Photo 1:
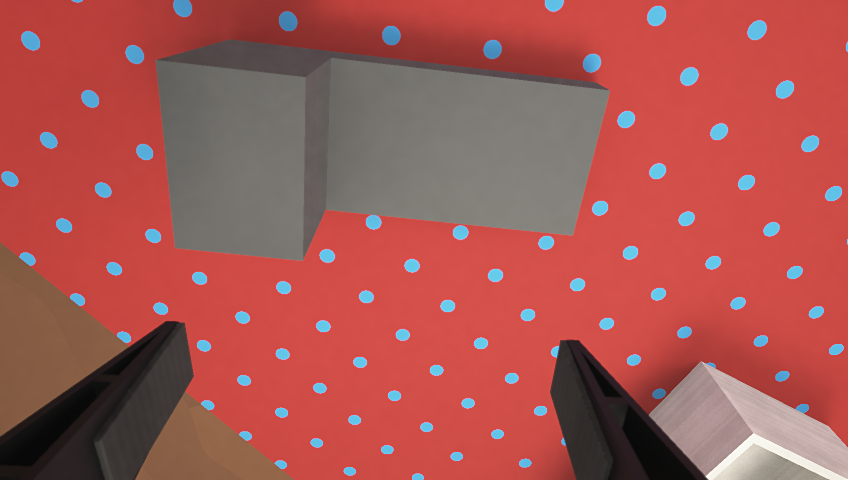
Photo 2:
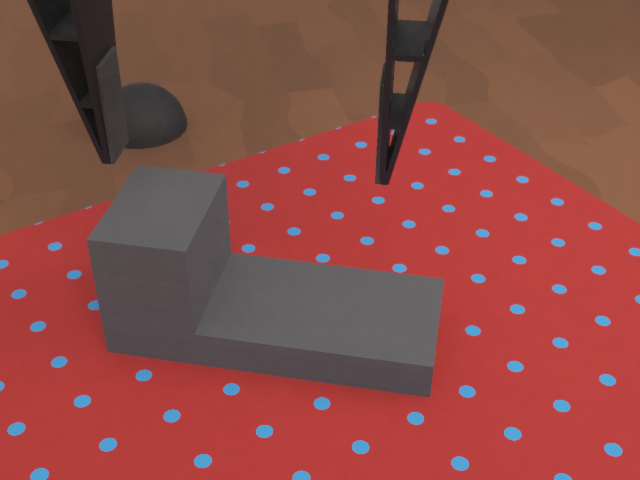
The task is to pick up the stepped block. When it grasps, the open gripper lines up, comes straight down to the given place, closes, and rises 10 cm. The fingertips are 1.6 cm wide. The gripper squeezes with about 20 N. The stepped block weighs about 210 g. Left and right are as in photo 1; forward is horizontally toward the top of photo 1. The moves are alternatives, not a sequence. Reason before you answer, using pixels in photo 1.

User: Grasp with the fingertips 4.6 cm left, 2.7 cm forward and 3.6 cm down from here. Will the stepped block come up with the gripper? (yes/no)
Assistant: Open fingertips: (63, 193) and (379, 209)
Their height above the table: 6.7 cm
Way in: clear.
Between the pads: nothing. They close 0.7 cm short of it.
Answer: no

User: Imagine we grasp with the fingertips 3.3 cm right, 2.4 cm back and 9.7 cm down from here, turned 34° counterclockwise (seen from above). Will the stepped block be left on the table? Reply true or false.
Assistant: Open fingertips: (385, 305) and (568, 210)
Their height above the table: 0.6 cm
Way in: a finger hits the stepped block at (577, 218).
Answer: true

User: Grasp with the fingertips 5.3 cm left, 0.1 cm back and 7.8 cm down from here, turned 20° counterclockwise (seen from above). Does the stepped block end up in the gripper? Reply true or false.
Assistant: Open fingertips: (146, 261) and (362, 197)
Their height above the table: 2.6 cm
Way in: clear.
The fingers overlap it by 3.4 cm from their tips.
They meet a corner or a slope.
That's too steep for friction to hold.
Answer: false
